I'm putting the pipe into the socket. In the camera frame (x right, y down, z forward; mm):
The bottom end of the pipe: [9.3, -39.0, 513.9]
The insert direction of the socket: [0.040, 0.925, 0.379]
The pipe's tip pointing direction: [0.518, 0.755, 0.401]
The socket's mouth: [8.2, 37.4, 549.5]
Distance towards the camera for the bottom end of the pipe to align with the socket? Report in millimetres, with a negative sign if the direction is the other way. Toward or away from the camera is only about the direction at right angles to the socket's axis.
-4
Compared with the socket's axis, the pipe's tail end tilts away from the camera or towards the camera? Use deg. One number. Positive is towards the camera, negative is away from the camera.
6
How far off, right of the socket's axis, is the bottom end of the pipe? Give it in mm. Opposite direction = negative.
5
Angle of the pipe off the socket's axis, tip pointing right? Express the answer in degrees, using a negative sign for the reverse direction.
29
